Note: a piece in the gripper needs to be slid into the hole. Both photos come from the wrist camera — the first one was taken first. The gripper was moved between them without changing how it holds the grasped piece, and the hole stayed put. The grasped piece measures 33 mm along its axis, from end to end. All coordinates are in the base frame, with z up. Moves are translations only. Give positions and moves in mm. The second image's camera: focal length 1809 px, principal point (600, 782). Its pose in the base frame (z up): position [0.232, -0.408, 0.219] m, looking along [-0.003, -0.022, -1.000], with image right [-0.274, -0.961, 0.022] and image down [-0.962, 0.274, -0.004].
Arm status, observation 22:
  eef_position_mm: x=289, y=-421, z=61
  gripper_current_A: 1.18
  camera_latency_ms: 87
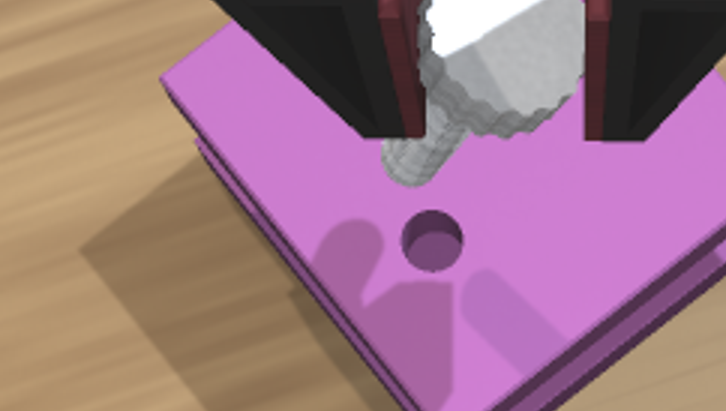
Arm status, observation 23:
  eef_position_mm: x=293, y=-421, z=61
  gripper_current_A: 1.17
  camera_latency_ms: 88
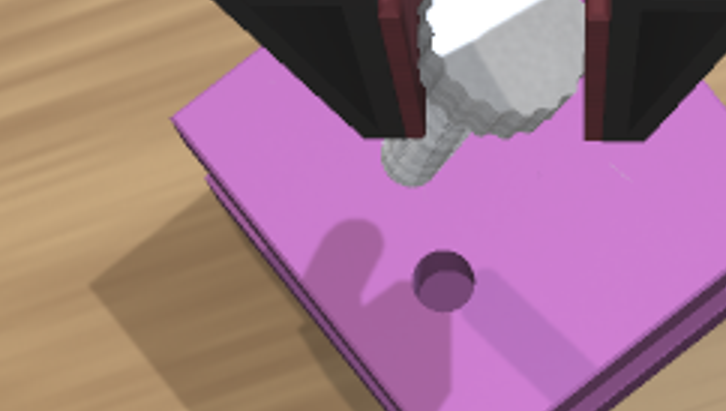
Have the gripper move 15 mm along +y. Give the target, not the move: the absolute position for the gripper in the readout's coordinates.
x=293, y=-406, z=61
